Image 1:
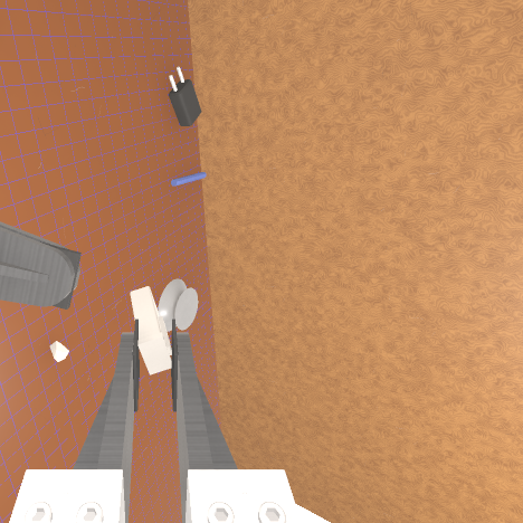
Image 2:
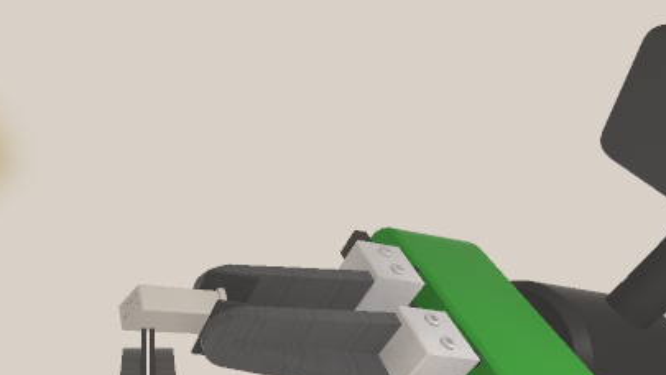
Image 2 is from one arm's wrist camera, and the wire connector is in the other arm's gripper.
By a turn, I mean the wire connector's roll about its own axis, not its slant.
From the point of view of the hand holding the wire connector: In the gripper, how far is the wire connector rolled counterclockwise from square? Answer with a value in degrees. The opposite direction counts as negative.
15
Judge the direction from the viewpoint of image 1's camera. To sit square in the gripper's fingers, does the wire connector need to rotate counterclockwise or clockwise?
clockwise
